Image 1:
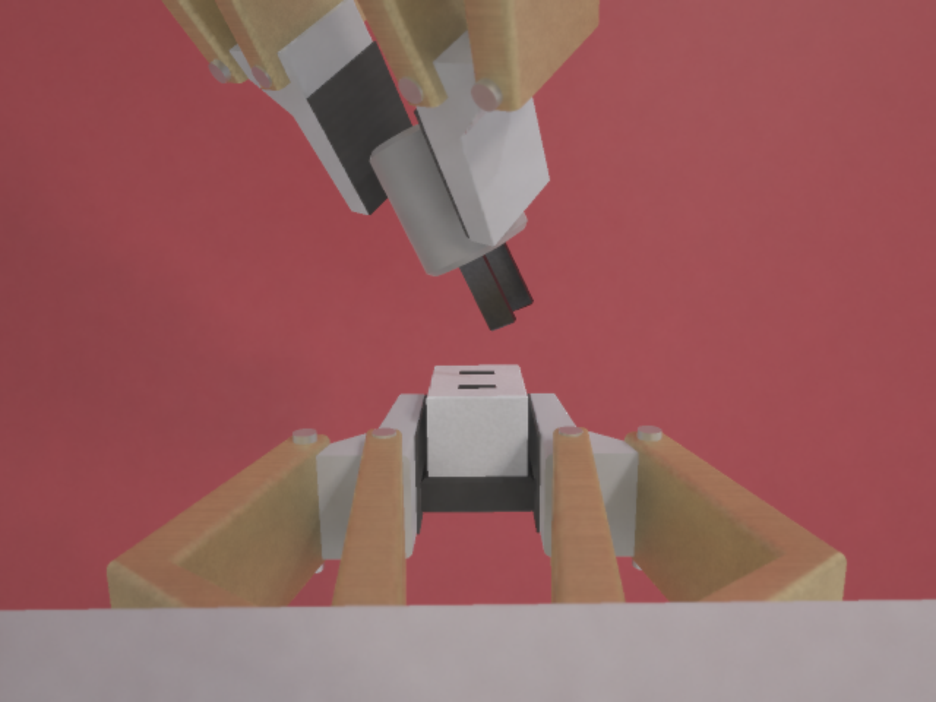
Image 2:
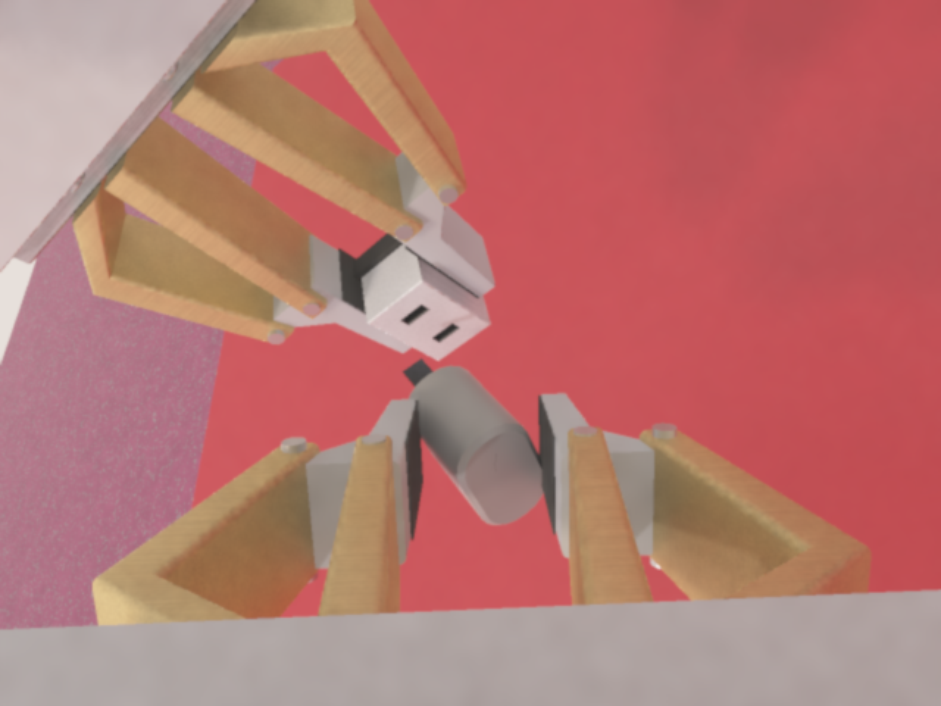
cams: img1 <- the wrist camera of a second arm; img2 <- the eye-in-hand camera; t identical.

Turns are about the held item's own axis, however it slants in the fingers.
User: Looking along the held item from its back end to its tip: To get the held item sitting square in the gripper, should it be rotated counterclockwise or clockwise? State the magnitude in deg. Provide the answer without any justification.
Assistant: Clockwise, 20.9 deg

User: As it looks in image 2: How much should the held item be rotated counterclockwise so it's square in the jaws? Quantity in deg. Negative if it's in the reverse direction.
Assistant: -20.9

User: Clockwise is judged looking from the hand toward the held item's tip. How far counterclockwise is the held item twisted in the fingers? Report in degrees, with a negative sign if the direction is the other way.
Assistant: 20.9
